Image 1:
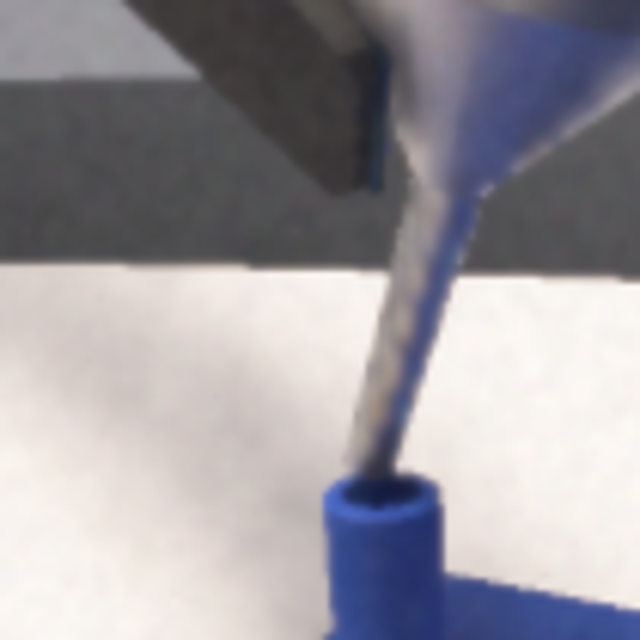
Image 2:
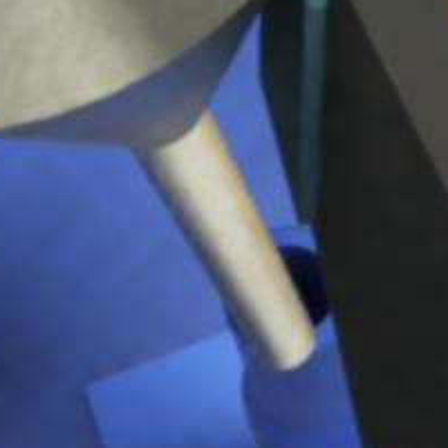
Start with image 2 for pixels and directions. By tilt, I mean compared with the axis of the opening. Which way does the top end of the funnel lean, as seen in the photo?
Left
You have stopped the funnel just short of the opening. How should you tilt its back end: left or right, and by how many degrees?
Right, 8°
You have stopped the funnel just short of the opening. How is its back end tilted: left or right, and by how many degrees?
Left, 8°
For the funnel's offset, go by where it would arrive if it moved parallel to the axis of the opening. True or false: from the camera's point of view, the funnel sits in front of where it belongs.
True
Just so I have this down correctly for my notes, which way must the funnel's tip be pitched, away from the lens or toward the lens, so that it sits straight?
Away
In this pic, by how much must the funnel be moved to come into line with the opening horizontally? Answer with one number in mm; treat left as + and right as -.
-1.5 mm
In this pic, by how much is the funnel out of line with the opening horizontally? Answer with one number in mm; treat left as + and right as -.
+1.5 mm
